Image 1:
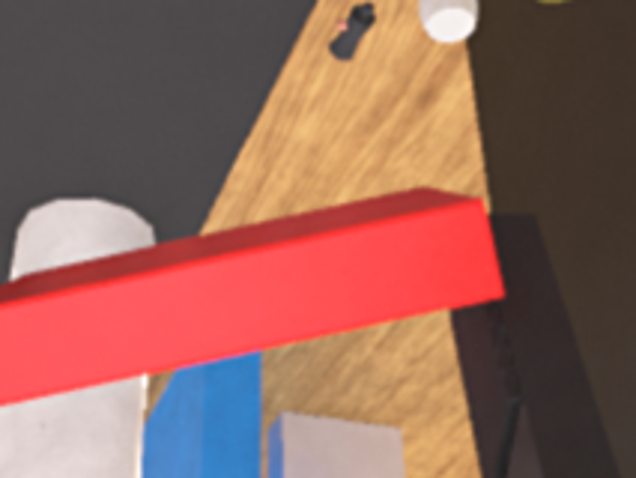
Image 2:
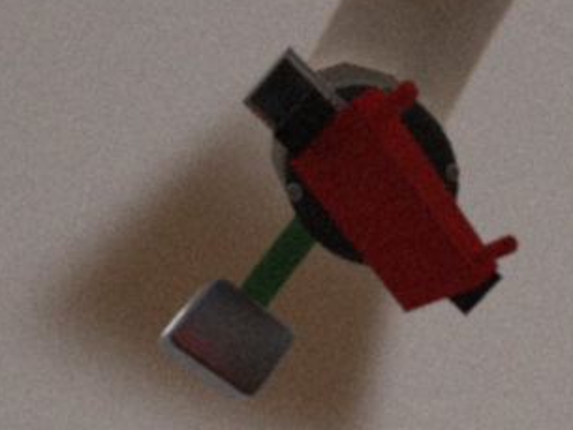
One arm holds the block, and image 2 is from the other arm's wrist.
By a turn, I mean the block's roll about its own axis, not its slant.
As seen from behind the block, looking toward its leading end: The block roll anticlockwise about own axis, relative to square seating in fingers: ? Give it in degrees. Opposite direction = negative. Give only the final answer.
12
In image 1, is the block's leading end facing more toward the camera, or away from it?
Away
